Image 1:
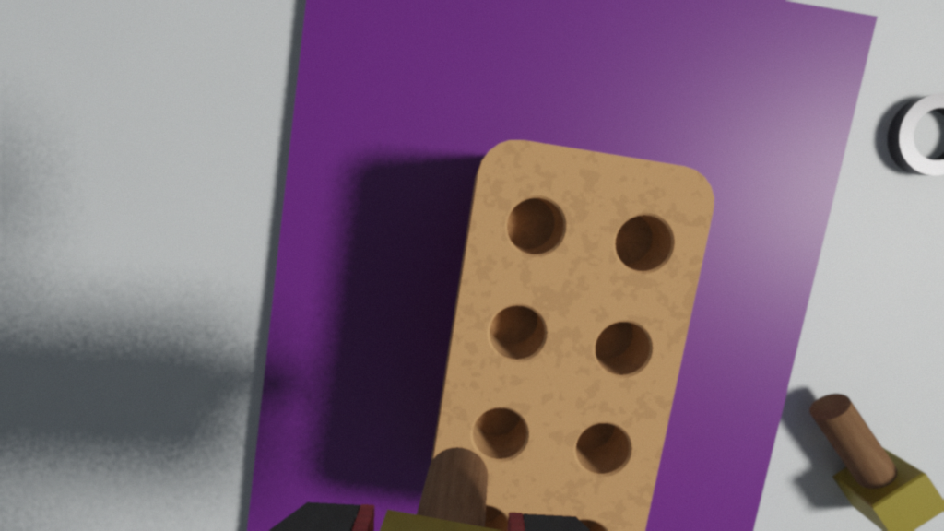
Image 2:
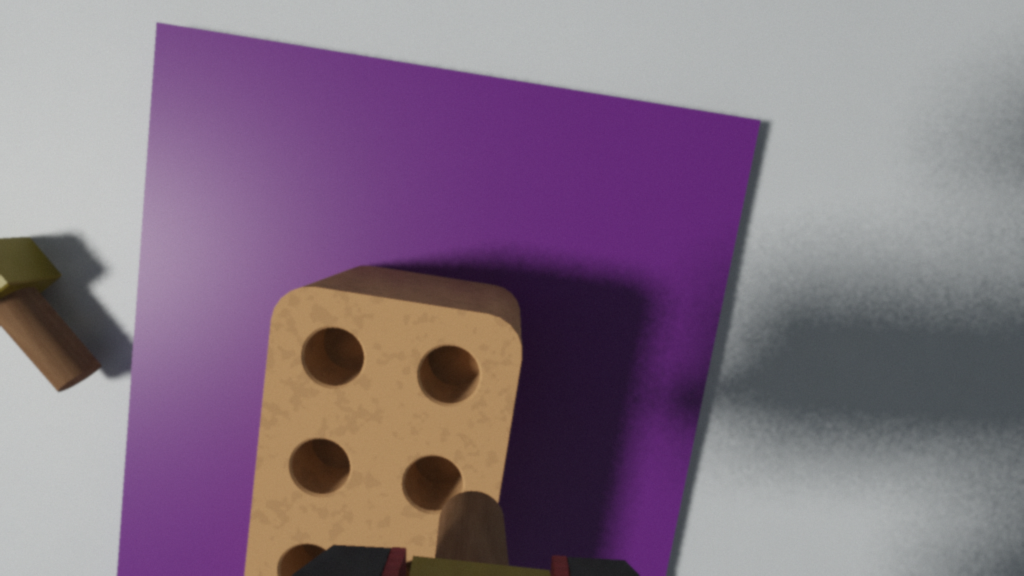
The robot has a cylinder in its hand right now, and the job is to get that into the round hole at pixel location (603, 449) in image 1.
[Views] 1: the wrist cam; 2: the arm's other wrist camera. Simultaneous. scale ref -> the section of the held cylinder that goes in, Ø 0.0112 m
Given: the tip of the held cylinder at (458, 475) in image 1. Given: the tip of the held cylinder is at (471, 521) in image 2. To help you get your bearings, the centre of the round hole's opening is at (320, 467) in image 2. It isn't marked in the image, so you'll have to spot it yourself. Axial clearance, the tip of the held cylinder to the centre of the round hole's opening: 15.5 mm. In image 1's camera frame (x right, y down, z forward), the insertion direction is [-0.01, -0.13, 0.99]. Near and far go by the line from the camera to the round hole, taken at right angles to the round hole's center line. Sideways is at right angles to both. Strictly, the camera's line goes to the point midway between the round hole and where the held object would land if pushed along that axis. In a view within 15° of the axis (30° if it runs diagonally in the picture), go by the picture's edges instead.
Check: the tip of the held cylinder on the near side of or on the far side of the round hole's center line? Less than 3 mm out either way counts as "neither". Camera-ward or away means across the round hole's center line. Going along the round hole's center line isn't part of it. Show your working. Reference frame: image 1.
Image 1: leading end at (458, 475), round hole at (603, 449)
Image 2: leading end at (471, 521), round hole at (320, 467)
Let g be the gap along the axis, d the offset away from image 1's camera, and s the offset to the right in image 1
s ≈ -29.4 mm
In image 1 it looks -7.3 mm out along the axis: 0.49 g + 0.85 d + 0.21 s = -7.3
In image 2 it looks -6.6 mm out along the axis: 0.5 g - 0.54 d + 0.68 s = -6.6
Solving: g = 15.6 mm, d = -10.3 mm
Final answer: Near side
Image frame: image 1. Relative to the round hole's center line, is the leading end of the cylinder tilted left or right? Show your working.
Leading end at (458, 475)
10 mm back along its center line: (452, 506)
If it were straight, that would be at (457, 505)
The difference has a component of 4.6 px left
At about 5.9 px/mm, that's 4.6 / 5.9 = 0.8 mm
Its rear end leans asin(0.8 / 10) = 5° that way, so its leading end points right
Final answer: Right
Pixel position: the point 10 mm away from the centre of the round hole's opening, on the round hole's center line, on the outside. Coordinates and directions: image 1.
(615, 473)
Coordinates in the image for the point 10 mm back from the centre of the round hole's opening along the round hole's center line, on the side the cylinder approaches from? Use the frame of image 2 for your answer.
(302, 491)
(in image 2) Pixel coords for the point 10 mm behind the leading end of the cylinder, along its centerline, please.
(471, 554)
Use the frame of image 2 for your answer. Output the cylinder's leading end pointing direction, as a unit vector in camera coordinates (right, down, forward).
[-0.07, -0.11, 0.99]
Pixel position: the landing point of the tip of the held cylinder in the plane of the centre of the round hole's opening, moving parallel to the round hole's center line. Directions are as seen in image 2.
(477, 480)
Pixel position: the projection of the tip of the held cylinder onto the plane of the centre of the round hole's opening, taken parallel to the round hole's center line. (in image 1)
(459, 438)
